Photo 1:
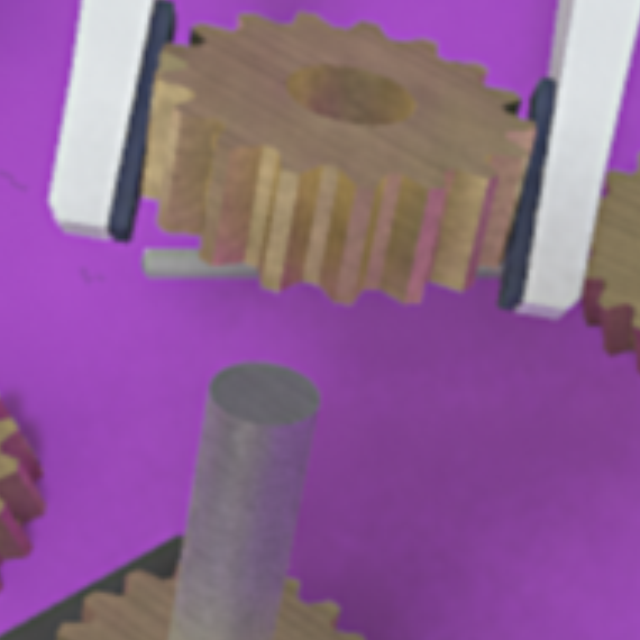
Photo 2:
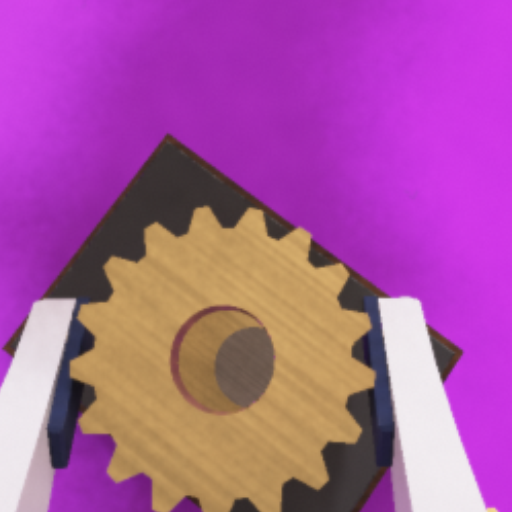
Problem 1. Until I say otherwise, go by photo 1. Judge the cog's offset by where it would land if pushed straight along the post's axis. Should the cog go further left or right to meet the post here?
left

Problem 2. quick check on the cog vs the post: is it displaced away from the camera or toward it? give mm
toward the camera, 1.0 mm

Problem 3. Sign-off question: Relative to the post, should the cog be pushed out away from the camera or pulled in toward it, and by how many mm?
Out away from the camera, 1.0 mm

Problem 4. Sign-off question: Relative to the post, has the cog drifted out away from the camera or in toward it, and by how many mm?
In toward the camera, 1.0 mm
